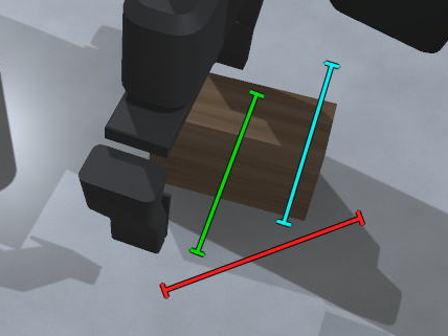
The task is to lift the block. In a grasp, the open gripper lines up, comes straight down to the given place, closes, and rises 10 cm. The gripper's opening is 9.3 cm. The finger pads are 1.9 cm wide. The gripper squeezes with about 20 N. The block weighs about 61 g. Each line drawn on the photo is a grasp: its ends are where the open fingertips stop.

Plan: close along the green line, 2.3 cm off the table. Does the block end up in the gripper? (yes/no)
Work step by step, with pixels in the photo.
Open fingertips: [197, 252] and [256, 94]
Way in: clear.
The fingers overlap it by 2.2 cm from their tips.
Width at the pads: 3.0 cm
Once gripped, the pads press on it head-on.
Weight: about 61 g
Center of mass: [239, 142], 0.1 cm horizontally from the middle of where it's gripped
The pads can hold that.
Answer: yes
